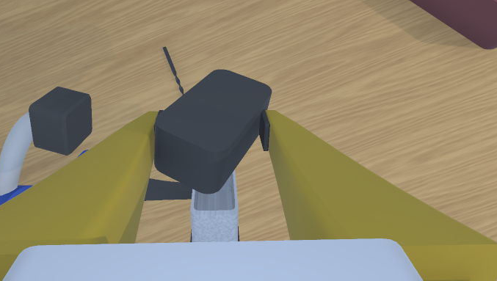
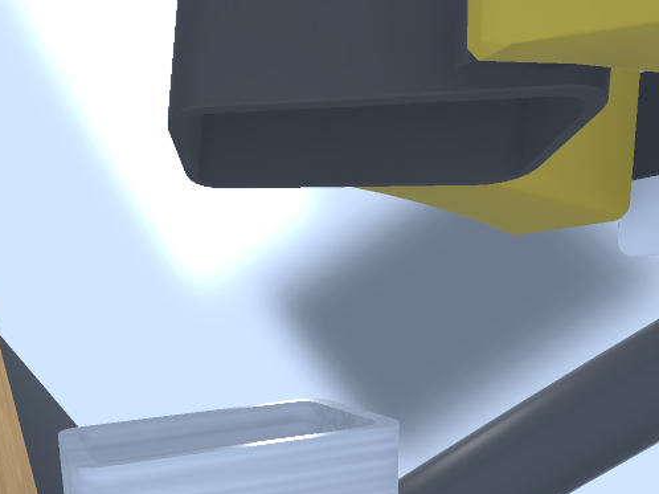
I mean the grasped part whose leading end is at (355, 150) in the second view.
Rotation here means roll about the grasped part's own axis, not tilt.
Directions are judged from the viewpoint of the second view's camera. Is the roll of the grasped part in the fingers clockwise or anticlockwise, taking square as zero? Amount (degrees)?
anticlockwise, 29°
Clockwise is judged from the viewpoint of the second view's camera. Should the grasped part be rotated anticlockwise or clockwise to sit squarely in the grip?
clockwise
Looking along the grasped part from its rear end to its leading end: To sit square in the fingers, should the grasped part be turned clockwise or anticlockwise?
anticlockwise
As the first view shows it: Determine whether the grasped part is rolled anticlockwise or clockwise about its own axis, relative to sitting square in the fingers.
clockwise
